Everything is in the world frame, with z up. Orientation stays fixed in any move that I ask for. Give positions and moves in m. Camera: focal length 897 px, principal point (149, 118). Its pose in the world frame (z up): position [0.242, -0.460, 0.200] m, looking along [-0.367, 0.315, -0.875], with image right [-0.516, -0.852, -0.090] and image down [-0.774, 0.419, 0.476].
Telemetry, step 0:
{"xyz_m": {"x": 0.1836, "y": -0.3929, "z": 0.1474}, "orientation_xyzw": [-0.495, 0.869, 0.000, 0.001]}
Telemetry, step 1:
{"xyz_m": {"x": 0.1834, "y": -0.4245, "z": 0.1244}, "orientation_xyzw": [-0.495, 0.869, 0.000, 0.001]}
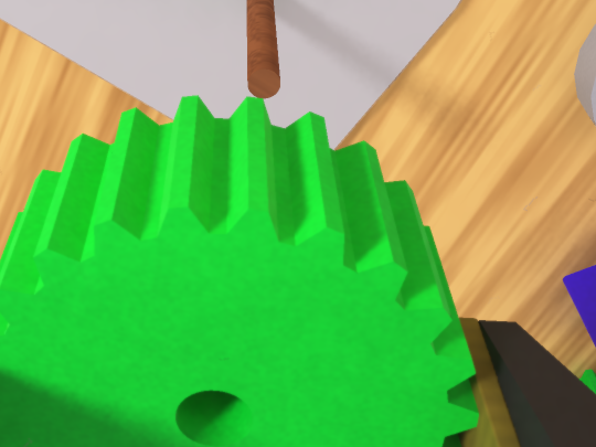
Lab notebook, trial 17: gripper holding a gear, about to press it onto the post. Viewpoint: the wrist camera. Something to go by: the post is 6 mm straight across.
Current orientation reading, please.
[-0.495, 0.869, 0.000, 0.001]

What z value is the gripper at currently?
0.1244 m

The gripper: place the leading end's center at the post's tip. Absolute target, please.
{"x": 0.1757, "y": -0.4280, "z": 0.0608}

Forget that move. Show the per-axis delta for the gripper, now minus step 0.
{"x": -0.0002, "y": -0.0316, "z": -0.0230}
